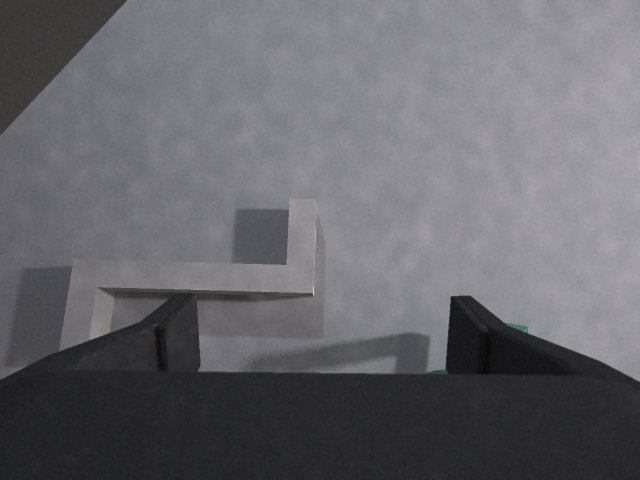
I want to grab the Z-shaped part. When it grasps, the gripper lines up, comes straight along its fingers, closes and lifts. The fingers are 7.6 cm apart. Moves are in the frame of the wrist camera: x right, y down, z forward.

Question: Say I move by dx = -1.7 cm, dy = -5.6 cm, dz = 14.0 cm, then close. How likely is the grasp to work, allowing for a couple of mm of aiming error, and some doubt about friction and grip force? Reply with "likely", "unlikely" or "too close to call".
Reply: too close to call

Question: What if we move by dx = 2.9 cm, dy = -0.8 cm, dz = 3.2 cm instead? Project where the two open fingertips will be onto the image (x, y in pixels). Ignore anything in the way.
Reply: [299, 291] and [498, 293]

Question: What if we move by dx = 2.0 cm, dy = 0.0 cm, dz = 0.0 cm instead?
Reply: [262, 330] and [511, 332]

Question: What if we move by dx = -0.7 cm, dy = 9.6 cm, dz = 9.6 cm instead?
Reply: [237, 470] and [379, 471]

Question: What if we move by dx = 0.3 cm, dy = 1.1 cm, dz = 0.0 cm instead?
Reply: [209, 366] and [457, 369]

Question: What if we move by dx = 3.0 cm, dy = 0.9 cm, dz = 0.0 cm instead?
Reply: [295, 358] and [544, 360]

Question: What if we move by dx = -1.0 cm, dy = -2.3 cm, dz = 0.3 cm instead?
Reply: [171, 254] and [413, 256]

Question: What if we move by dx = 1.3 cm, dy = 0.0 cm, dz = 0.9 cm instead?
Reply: [245, 324] and [477, 326]

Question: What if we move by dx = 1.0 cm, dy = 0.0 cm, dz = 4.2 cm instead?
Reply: [252, 307] and [439, 309]
